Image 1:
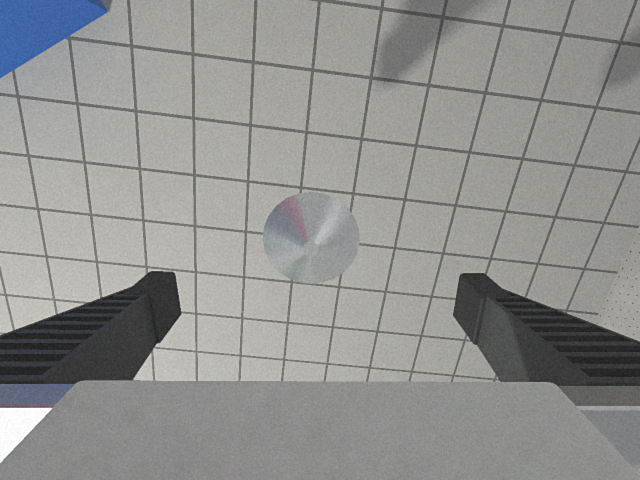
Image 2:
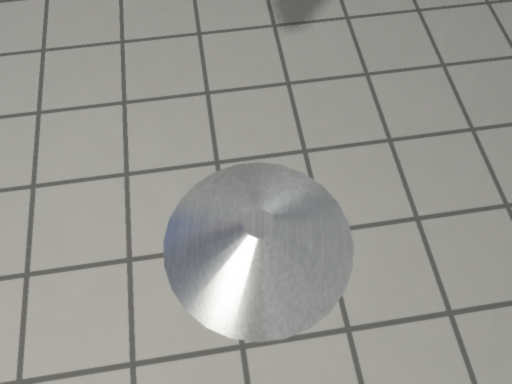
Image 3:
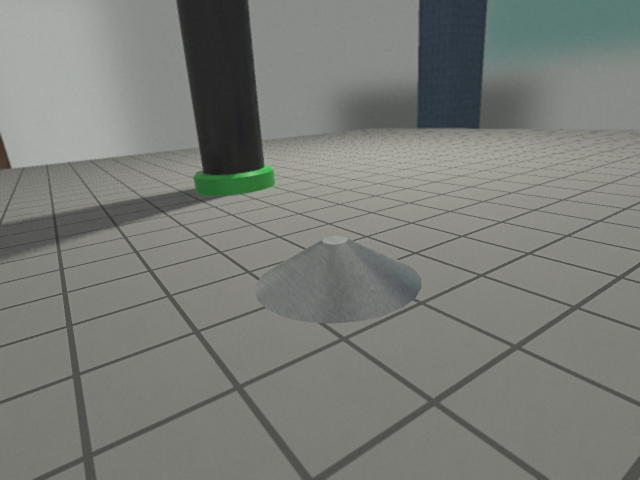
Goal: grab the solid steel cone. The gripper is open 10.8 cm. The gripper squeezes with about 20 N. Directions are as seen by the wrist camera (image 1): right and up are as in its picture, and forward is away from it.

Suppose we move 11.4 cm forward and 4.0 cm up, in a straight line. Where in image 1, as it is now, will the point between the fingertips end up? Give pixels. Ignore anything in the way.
[318, 215]

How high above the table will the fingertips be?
1.8 cm

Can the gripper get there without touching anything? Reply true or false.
true
